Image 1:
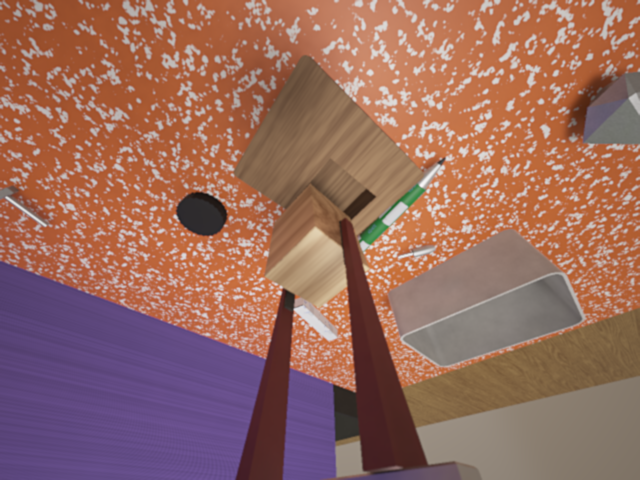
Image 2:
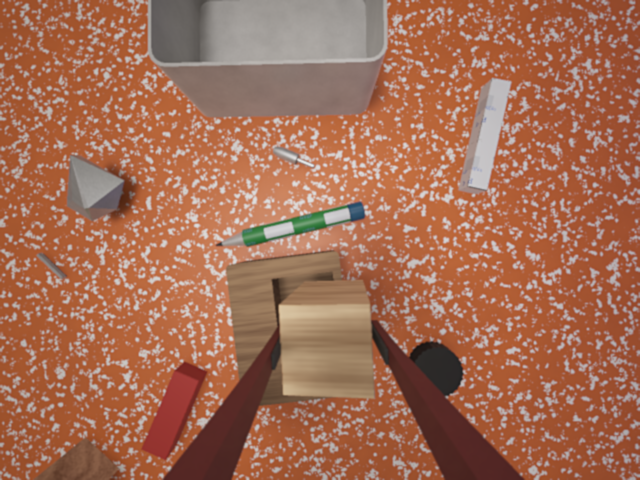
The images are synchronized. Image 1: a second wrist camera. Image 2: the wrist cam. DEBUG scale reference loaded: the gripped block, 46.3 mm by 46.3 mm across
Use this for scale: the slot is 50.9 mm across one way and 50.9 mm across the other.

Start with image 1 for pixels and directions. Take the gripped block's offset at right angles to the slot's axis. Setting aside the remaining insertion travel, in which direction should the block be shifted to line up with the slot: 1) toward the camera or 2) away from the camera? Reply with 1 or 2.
1
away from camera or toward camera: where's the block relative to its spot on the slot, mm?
away from camera, 15.0 mm
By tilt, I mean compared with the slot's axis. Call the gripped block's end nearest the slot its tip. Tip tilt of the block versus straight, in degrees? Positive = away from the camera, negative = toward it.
+5°
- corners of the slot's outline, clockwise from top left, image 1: [330, 157], [376, 196], [336, 234], [291, 204]
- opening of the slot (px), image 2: [305, 305]
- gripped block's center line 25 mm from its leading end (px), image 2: [332, 320]
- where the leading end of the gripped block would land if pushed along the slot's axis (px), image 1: [312, 216]
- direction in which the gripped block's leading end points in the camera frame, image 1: [-0.07, -0.55, 0.83]
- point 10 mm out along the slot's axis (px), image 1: [334, 206]
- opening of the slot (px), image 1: [333, 200]
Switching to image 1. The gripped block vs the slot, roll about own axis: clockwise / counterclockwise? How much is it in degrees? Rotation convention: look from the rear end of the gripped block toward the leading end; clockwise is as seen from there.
4 deg clockwise
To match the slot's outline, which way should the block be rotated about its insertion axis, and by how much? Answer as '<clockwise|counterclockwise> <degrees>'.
counterclockwise 4
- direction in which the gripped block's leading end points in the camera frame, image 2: [0.13, 0.00, 0.99]
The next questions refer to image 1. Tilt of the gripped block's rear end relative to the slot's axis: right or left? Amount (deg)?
4 deg right
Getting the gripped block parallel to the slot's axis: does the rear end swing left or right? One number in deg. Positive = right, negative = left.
-4
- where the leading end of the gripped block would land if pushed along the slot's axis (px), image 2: [334, 307]
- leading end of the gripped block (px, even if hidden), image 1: [312, 220]
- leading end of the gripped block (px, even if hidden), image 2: [334, 309]
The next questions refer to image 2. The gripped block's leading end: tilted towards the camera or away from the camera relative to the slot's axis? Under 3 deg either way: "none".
none
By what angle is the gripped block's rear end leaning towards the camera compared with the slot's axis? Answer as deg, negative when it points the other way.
-1
